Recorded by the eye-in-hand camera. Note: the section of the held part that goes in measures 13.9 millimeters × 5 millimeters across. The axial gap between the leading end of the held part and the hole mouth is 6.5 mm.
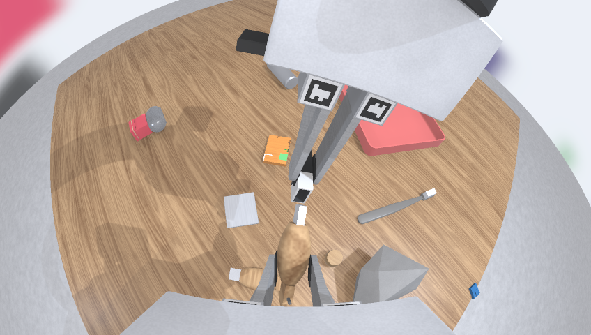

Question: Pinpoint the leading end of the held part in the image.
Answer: (301, 205)
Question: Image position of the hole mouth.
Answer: (301, 196)
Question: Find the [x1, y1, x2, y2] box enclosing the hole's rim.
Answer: [293, 189, 309, 202]
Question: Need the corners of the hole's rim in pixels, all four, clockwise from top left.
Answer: (299, 189), (309, 190), (303, 202), (293, 201)
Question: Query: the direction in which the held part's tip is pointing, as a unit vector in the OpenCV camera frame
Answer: [0.16, -0.98, 0.11]
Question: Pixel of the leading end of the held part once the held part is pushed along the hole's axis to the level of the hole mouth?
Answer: (301, 197)
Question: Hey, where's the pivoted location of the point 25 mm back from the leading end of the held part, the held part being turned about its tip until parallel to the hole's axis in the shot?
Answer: (301, 239)
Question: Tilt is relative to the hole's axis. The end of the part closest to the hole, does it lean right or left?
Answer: It leans right.
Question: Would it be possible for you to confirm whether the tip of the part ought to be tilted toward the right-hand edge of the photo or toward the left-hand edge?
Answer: It ought to be tilted toward the left-hand edge.
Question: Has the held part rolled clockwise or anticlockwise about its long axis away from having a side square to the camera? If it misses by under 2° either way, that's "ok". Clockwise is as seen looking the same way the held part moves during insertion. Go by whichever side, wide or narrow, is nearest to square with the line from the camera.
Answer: clockwise
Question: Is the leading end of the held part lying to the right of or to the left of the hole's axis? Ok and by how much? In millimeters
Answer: 0 mm
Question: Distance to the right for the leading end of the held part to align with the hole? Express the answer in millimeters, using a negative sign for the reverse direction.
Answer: 0
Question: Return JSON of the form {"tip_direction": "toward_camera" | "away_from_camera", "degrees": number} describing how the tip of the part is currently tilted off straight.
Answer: {"tip_direction": "toward_camera", "degrees": 32}
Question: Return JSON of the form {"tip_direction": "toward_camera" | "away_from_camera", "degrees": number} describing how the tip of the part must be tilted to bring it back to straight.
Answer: {"tip_direction": "away_from_camera", "degrees": 32}
